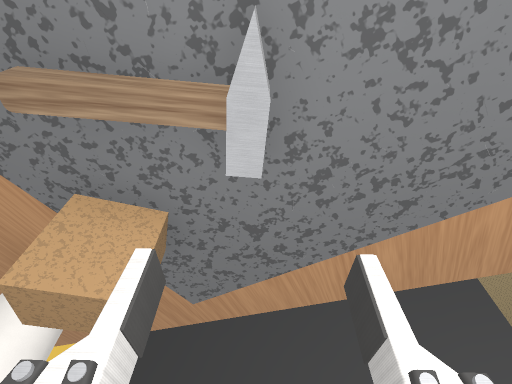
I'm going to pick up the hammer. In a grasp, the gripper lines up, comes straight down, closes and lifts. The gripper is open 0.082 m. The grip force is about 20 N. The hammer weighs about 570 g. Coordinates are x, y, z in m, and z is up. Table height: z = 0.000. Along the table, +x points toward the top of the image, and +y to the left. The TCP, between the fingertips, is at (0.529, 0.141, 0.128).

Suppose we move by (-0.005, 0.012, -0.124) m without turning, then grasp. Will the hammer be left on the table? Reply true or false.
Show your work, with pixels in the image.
Open fingertips: (193, 139) and (294, 142)
Their height above the table: 0.004 m
Way in: clear.
The fingers overlap it by 0.024 m from their tips.
Width at the pads: 0.028 m
Once gripped, the pads press on it head-on.
Weight: about 570 g
Center of mass: (237, 115), 0.027 m horizontally from the middle of where it's gripped
The pads can hold that.
Answer: false
